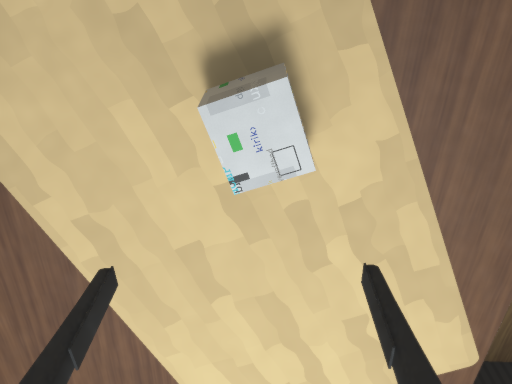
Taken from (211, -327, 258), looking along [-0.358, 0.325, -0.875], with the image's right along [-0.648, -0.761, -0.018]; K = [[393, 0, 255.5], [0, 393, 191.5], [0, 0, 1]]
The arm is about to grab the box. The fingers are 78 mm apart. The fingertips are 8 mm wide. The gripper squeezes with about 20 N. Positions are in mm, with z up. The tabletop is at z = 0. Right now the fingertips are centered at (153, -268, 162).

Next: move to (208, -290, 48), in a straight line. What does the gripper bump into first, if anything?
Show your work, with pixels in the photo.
Path of the gripper's tip: (237, 274) to (209, 34)
Height above the table: 162 mm to 48 mm
Nothing is in the way.
Answer: Nothing

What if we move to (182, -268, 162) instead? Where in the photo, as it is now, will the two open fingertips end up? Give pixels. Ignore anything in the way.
(37, 215) and (305, 210)

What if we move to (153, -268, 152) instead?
(125, 256) and (355, 253)
